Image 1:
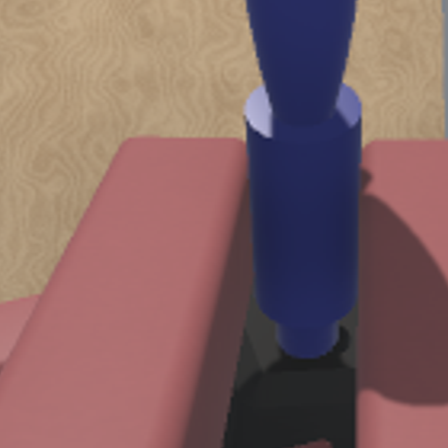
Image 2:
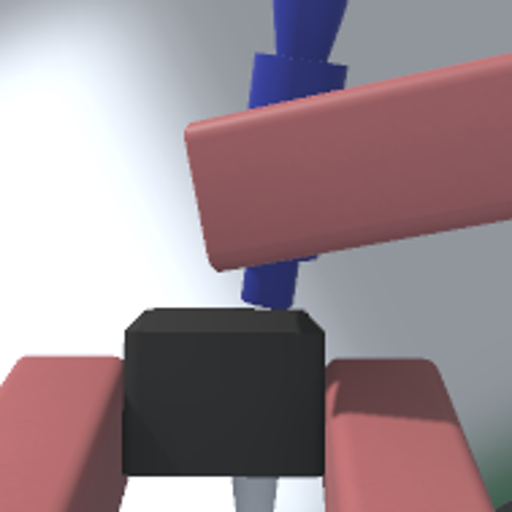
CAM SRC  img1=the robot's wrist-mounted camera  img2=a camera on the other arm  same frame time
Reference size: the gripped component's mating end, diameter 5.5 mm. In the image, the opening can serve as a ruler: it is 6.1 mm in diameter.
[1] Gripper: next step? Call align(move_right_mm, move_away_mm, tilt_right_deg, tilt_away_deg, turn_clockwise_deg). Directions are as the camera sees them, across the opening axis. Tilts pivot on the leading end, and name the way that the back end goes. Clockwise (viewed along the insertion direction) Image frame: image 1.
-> align(1.0, 1.5, 7, 11, 0)
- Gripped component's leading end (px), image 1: [307, 337]
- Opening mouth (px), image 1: [318, 336]
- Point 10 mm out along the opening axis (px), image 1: [332, 241]
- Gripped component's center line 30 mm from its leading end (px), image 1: [302, 61]
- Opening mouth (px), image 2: [256, 309]
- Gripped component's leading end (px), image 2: [266, 302]
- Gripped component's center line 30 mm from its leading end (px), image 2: [307, 14]
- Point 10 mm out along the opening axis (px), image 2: [257, 214]
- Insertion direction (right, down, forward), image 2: [-0.01, 1.00, -0.10]
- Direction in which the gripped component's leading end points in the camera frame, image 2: [-0.14, 0.99, 0.08]
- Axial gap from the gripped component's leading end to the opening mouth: 0.7 mm
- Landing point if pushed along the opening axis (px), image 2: [266, 309]
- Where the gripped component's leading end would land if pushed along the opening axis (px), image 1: [306, 344]
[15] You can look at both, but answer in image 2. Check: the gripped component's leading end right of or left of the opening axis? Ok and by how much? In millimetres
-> Right, 1.0 mm
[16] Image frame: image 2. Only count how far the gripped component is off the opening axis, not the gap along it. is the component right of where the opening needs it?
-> yes
